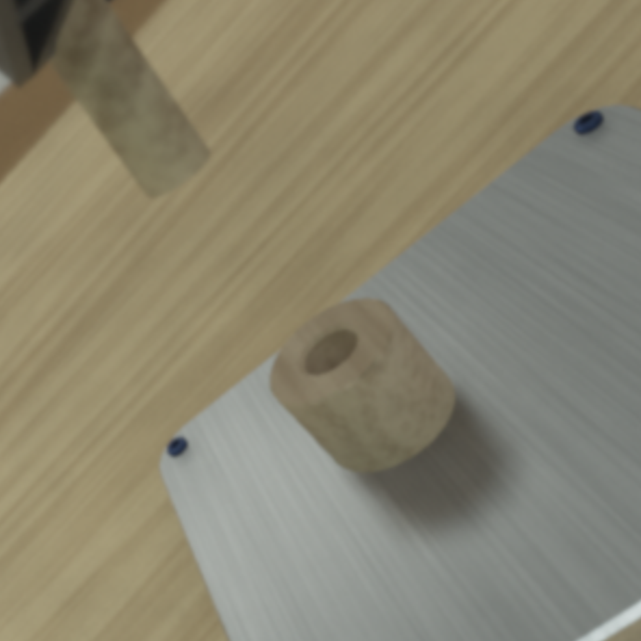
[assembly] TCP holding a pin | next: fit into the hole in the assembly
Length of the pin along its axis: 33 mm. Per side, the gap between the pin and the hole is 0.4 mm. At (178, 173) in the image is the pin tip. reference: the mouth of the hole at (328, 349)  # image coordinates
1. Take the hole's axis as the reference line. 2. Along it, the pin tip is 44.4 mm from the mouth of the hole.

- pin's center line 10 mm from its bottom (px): (121, 93)
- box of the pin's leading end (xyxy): [146, 148, 210, 198]
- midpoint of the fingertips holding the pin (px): (60, 13)
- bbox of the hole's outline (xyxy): [301, 326, 355, 373]
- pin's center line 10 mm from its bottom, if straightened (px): (114, 101)
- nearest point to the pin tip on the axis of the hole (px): (122, 119)
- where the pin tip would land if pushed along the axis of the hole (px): (414, 439)

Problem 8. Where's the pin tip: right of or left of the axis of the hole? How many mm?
1 mm right

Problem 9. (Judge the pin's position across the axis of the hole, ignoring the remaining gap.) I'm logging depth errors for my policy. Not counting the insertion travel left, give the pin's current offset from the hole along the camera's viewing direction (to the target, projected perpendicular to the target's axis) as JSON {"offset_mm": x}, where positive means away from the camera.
{"offset_mm": -26}

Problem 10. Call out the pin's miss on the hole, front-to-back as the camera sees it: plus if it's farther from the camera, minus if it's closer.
-26 mm

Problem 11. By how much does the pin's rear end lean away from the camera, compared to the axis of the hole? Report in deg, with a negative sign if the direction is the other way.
4

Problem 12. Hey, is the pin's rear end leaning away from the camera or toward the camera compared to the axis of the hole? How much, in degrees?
4° away

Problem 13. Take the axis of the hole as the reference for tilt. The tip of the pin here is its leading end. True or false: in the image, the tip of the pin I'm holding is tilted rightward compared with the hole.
False

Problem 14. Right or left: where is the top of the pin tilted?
right
